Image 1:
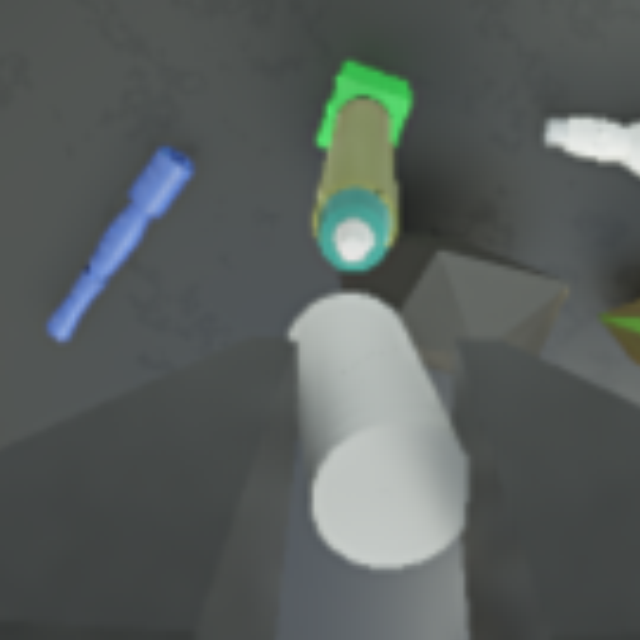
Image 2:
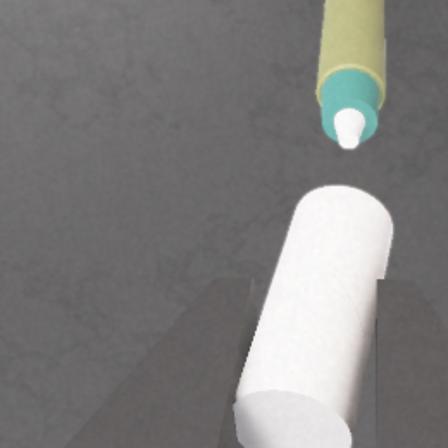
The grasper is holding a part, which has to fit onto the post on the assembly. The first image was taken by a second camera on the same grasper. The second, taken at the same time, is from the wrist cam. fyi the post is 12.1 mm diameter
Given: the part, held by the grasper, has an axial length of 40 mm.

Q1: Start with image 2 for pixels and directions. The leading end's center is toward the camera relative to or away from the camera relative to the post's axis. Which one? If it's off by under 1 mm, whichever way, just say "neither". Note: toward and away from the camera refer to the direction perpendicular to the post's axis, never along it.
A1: toward

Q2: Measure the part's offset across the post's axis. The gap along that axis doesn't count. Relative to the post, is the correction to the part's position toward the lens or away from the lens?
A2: Away from the lens

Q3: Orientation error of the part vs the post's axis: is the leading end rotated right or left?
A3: right

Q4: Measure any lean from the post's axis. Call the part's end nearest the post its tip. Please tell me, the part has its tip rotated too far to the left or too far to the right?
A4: Too far to the right.

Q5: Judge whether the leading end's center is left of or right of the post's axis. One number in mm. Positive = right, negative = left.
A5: -0.2

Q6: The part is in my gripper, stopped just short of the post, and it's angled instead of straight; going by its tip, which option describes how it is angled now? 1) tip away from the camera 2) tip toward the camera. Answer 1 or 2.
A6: 2

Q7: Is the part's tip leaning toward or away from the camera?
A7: It's leaning toward the camera.

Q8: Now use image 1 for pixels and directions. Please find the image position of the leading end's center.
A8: (346, 351)

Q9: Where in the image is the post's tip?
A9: (352, 250)

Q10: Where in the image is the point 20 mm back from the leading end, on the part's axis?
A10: (367, 414)

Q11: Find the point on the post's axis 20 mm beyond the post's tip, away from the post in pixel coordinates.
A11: (349, 292)

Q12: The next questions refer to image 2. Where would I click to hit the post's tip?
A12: (348, 140)

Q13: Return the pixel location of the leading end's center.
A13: (343, 223)

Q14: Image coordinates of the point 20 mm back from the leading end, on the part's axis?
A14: (319, 315)

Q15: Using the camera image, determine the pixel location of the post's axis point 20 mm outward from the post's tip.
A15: (345, 208)

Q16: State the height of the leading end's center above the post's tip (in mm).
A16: 29.8

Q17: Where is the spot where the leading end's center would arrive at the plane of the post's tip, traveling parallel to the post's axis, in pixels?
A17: (348, 119)

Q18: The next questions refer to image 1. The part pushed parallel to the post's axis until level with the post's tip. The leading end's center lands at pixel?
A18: (352, 280)
